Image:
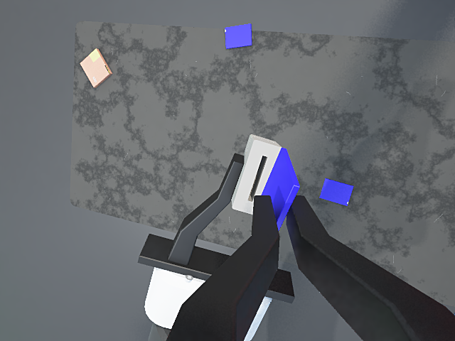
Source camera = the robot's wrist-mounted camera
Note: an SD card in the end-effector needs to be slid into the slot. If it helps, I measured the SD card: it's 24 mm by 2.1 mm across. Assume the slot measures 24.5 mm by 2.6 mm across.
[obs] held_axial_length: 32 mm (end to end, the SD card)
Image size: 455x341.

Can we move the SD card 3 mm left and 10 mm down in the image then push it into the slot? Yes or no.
No. Tilt the SD card's back end 2° right and 13° up in the image, pivoting on its leading end. Then make that move, and push it straight in.

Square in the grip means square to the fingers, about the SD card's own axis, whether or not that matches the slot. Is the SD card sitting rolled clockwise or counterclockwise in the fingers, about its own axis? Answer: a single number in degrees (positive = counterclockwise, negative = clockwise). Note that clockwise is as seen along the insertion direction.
-19

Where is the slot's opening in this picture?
(257, 179)

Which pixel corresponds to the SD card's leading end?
(272, 173)

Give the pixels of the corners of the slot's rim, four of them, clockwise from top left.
(262, 155), (267, 157), (252, 201), (247, 200)

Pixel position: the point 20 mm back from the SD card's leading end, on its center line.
(278, 198)

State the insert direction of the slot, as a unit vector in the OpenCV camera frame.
[-0.02, -0.22, 0.97]

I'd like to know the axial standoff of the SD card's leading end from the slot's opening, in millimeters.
31 mm

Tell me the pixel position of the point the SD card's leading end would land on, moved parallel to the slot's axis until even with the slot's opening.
(263, 159)
